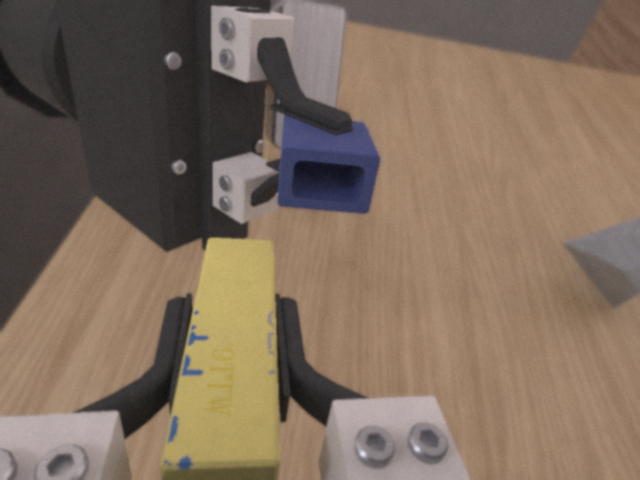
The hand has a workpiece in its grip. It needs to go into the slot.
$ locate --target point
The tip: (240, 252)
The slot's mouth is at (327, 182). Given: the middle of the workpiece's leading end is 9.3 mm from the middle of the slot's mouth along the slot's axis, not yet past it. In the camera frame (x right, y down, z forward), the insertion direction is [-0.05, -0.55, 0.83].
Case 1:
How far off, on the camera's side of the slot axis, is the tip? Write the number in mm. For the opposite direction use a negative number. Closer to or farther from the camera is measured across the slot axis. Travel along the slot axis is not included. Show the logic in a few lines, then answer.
Tip at (240, 252), slot at (327, 182)
Gap along the axis ≈ 9.3 mm
Pushed straight in, it lands at (244, 232)
Its miss has a component of 53.4 px further from the camera
Scale that way ≈ 3.29 px/mm
Offset = 53.4 / 3.29 = 16.2 mm
Final answer: -16.2
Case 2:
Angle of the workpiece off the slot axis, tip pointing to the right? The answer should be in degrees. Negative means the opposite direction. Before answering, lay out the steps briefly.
Tip at (240, 252)
50 mm back along its center line: (225, 431)
If it were straight, that would be at (207, 435)
The difference has a component of 17.8 px to the right
At about 6.49 px/mm, that's 17.8 / 6.49 = 2.7 mm
Its back end leans asin(2.7 / 50) = 3° that way, so its tip points to the left
Final answer: -3
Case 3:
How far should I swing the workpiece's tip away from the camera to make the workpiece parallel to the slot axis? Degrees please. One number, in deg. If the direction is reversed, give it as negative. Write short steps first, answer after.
If it were straight, the workpiece would be seen about 36° from end-on
It's seen about 34° from end-on
Its back end leans 36 - 34 = 2° nearer to the camera, so its tip points further from the camera
Final answer: -2
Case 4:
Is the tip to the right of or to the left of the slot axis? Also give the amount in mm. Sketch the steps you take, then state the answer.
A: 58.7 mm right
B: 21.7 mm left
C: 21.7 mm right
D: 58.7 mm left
Tip at (240, 252), slot at (327, 182)
Gap along the axis ≈ 9.3 mm
Pushed straight in, it lands at (244, 232)
Its miss has a component of 81.7 px to the left
Scale that way ≈ 3.77 px/mm
Offset = 81.7 / 3.77 = 21.7 mm
Final answer: B
